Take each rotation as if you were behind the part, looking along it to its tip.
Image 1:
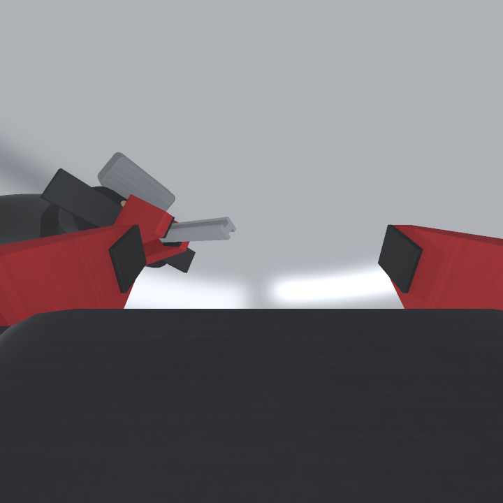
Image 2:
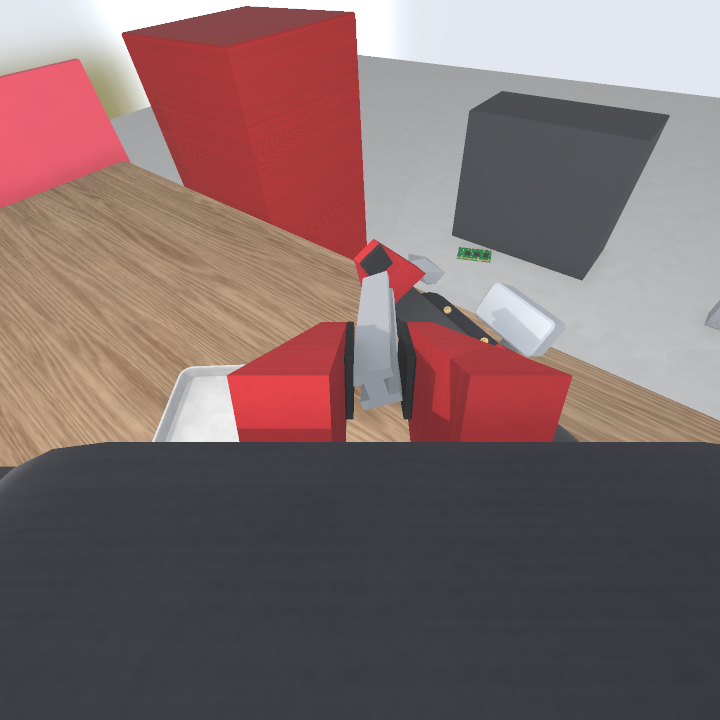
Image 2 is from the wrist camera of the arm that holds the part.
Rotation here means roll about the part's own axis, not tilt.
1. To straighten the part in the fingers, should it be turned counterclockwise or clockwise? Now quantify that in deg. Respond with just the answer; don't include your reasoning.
19.1 degrees clockwise

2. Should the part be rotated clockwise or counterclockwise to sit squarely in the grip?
Clockwise
